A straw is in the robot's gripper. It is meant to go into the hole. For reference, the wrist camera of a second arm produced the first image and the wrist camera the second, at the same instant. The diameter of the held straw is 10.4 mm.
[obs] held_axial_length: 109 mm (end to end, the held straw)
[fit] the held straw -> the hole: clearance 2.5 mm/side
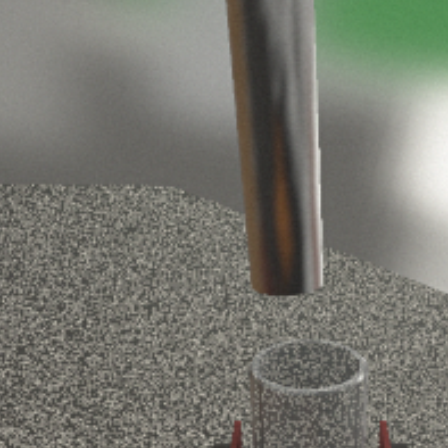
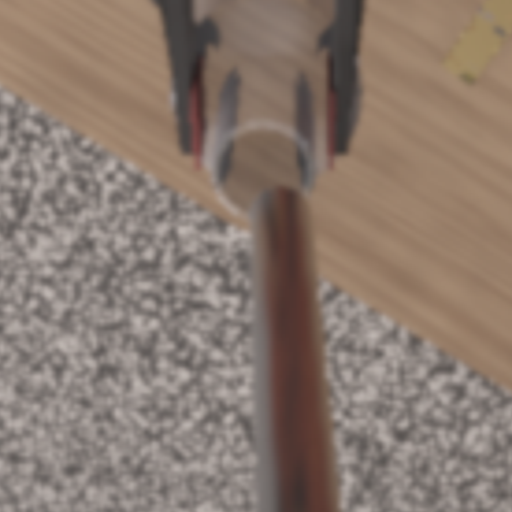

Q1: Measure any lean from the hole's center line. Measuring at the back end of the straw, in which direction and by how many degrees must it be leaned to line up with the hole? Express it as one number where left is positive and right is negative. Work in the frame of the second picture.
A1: +2°

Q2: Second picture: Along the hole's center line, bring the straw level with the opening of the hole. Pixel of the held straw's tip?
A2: [281, 184]

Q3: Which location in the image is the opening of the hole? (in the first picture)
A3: [308, 364]

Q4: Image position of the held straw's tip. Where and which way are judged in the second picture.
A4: [280, 215]

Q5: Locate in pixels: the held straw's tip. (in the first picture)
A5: [287, 283]

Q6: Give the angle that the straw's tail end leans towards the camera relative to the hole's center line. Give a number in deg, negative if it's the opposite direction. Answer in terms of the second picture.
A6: -1

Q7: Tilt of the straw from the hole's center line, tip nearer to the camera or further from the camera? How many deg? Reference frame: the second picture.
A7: nearer, 1 degree

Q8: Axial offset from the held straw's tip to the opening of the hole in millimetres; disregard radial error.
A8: 11.9 mm

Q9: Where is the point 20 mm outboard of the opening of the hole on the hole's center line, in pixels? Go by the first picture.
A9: [307, 230]

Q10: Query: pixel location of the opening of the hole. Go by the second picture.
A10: [263, 173]

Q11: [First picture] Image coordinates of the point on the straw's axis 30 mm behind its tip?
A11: [272, 42]

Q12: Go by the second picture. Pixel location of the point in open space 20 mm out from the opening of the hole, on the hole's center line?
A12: [261, 226]

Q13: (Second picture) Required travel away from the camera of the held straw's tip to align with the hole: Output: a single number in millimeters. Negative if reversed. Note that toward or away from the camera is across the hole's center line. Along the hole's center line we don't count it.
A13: -1.9

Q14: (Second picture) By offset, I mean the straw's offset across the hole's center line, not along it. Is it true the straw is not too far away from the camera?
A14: No

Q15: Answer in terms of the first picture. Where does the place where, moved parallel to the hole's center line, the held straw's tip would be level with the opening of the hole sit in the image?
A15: [289, 358]

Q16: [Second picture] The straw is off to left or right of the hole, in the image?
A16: Right

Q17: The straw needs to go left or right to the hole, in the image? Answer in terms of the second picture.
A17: Left

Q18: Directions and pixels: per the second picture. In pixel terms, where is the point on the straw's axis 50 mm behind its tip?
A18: [291, 389]
